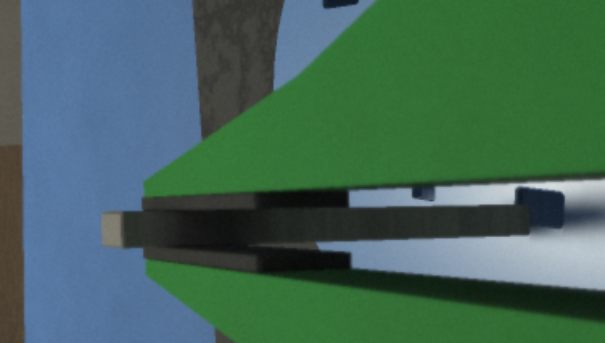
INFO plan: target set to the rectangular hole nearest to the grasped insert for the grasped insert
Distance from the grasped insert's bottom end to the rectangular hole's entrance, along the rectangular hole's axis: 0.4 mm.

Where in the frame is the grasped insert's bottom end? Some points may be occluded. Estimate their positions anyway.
(510, 219)

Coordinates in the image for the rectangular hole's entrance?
(538, 207)

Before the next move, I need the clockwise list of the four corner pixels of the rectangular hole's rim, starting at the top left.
(516, 187), (563, 193), (561, 227), (515, 219)

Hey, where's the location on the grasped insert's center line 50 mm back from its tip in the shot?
(290, 225)

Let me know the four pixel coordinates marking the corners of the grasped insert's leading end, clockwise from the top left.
(491, 206), (528, 206), (529, 233), (492, 232)

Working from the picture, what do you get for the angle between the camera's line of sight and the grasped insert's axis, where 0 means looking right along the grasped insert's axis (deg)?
43.0 degrees

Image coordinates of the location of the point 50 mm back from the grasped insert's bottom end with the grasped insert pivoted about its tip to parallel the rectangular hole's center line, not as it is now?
(294, 240)

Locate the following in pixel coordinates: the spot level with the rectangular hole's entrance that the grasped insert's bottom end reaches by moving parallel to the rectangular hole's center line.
(511, 219)

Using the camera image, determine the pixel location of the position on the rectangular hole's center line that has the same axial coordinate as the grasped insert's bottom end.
(537, 207)

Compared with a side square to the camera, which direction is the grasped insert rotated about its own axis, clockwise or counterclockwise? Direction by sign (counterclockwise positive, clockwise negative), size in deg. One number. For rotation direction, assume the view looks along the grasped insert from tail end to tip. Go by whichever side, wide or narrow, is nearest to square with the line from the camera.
-1.5

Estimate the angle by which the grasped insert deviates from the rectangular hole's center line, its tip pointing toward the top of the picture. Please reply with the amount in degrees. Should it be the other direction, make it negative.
-3.1

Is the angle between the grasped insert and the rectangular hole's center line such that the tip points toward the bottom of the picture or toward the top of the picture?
down

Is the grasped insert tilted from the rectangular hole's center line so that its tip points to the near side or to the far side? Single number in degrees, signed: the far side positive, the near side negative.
-1.0

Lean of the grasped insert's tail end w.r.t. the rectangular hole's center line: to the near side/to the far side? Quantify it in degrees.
far side, 1.0 degrees

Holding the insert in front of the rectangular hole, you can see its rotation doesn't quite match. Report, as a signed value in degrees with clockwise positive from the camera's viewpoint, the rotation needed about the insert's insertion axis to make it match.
+8.3 degrees

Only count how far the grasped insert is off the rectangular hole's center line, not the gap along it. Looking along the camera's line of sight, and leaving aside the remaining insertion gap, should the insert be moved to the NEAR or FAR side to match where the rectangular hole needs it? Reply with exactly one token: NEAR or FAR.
NEAR

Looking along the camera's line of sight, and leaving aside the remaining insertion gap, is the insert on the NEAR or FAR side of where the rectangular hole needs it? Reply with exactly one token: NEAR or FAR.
FAR
